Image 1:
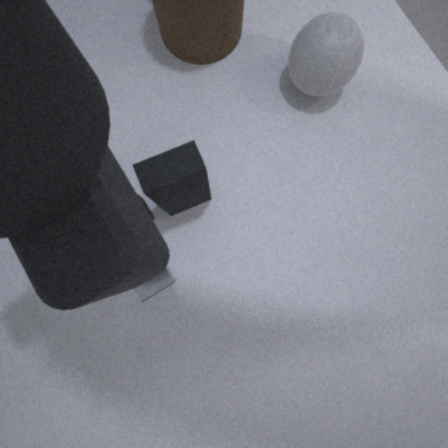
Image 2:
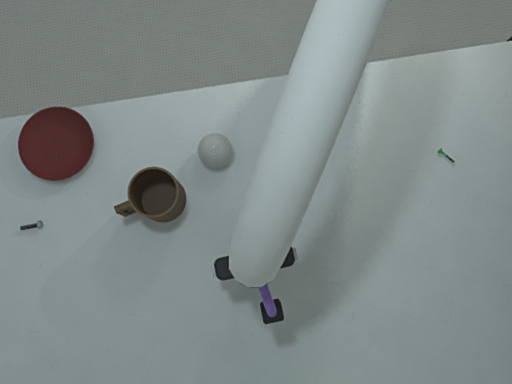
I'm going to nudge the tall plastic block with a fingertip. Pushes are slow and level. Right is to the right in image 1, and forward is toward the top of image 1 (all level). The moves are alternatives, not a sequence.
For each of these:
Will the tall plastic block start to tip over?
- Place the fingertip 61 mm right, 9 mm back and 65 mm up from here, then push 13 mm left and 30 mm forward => Yes.
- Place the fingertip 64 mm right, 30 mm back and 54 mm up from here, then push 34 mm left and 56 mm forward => Yes.
